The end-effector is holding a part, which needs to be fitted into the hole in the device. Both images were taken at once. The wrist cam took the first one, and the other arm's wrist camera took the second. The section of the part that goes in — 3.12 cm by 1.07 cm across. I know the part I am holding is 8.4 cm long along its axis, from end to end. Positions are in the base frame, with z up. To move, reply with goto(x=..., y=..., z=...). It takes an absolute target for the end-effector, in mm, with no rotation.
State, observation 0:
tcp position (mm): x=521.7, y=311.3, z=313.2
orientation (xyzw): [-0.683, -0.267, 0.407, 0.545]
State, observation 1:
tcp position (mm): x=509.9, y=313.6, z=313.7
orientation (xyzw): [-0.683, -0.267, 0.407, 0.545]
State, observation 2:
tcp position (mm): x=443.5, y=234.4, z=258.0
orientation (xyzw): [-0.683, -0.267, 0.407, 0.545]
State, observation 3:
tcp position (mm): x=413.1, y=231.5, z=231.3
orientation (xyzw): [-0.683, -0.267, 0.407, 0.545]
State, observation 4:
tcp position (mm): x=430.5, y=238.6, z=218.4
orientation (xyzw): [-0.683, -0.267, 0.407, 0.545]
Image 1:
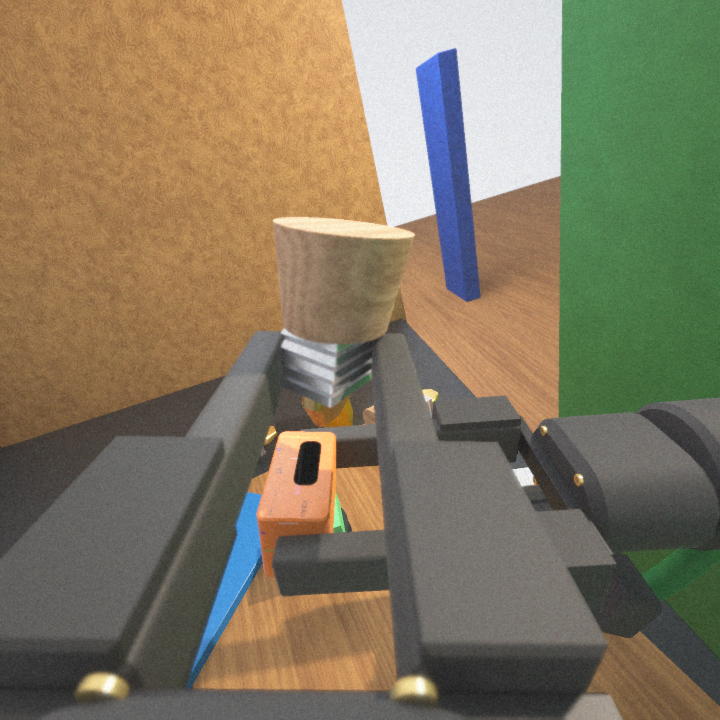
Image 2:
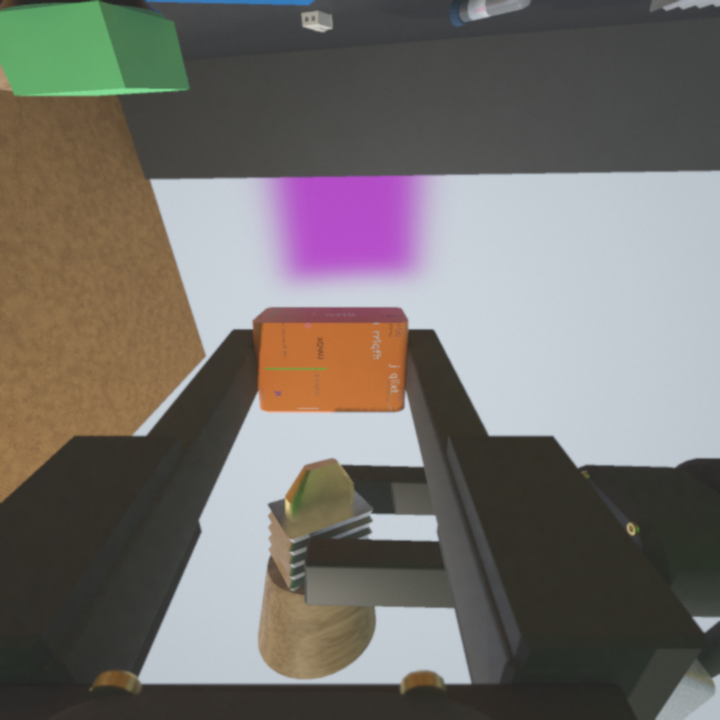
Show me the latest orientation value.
[-0.683, -0.267, 0.407, 0.545]
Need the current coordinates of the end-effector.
x=430.5, y=238.6, z=218.4
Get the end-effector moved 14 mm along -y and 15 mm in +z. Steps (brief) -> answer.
Now at x=430.5, y=238.6, z=218.4
Move by x=0.0, y=-14.0, z=15.0
x: 430.5 + 0.0 = 430.5
y: 238.6 - 14.0 = 224.6
z: 218.4 + 15.0 = 233.4
So: goto(x=430.5, y=224.6, z=233.4)
